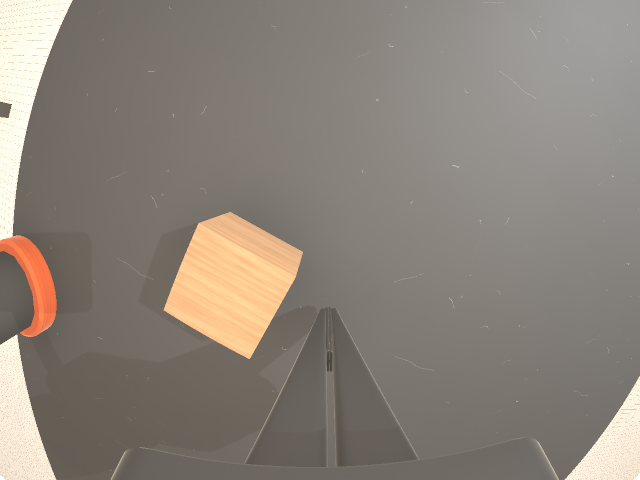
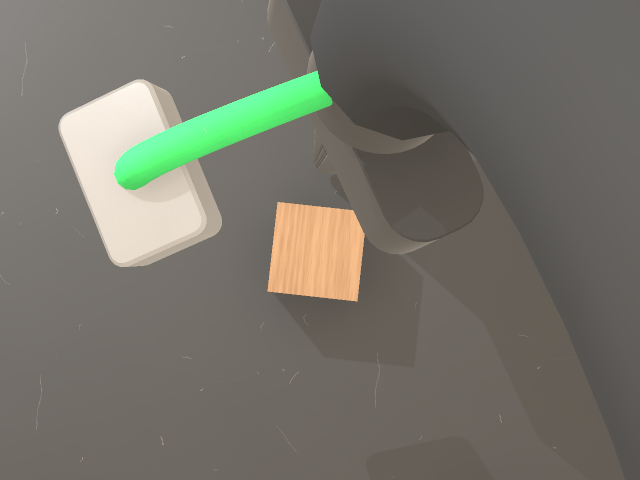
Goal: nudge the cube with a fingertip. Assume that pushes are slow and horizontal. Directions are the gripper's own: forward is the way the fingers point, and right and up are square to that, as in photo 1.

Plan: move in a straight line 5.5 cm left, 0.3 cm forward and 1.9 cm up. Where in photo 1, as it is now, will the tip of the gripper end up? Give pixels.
(231, 287)

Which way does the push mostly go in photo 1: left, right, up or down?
left

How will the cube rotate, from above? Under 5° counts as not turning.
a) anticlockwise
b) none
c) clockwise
c

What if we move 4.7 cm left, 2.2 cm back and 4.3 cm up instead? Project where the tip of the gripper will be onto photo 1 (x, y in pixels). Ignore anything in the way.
(228, 266)

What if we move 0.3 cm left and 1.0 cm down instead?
(323, 330)
